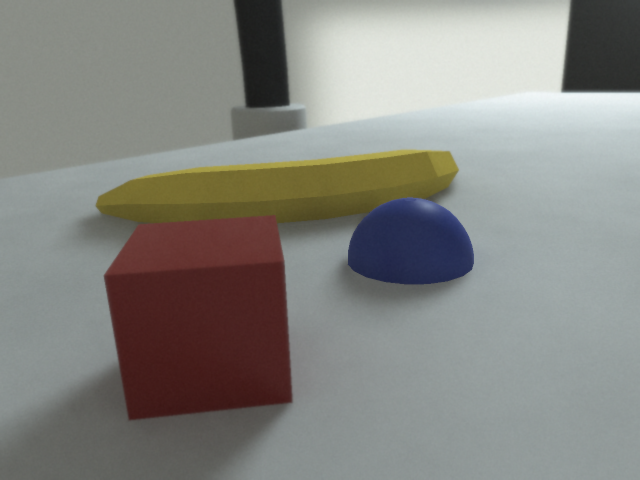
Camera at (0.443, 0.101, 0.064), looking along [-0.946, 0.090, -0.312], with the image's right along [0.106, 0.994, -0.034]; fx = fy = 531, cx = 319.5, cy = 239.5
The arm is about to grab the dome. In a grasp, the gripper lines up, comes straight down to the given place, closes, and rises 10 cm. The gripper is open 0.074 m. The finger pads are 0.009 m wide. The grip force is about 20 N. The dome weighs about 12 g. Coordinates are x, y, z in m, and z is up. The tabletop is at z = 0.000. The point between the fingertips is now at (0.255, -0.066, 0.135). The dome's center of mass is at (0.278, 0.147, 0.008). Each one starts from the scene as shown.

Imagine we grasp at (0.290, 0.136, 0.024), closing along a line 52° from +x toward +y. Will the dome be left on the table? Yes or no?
Yes

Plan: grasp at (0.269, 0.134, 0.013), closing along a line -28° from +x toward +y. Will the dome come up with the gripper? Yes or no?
No
